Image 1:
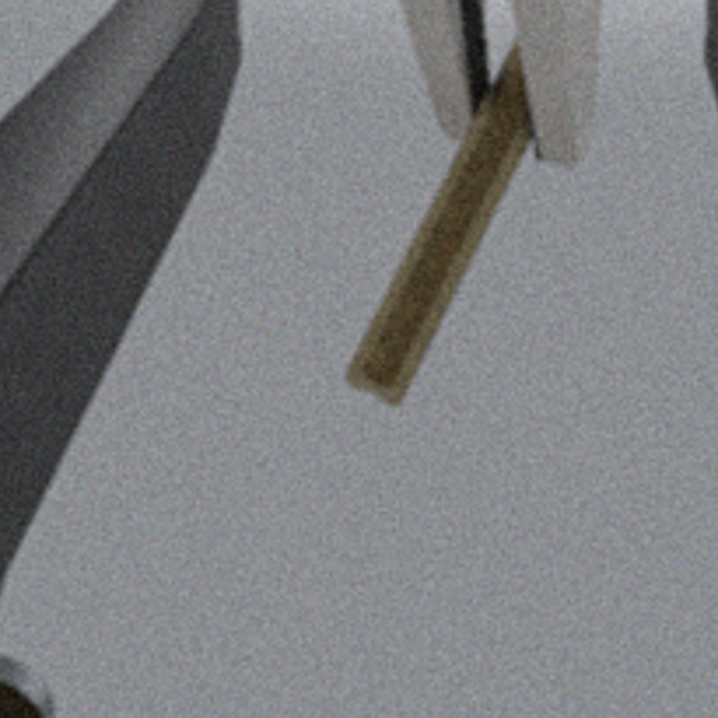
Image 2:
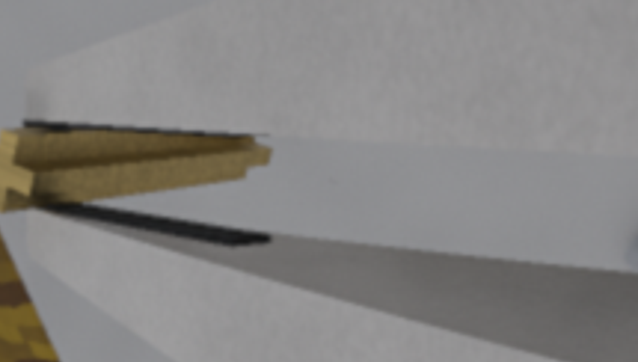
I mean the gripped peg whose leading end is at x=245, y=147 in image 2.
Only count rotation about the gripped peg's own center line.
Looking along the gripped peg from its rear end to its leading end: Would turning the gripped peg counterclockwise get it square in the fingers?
Yes

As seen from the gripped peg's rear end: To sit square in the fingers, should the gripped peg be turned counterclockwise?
Yes

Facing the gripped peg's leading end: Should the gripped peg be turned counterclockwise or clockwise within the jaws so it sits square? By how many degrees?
Clockwise, 17°

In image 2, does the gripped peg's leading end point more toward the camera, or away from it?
Away

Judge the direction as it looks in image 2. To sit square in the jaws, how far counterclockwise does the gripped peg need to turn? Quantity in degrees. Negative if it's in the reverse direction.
+17
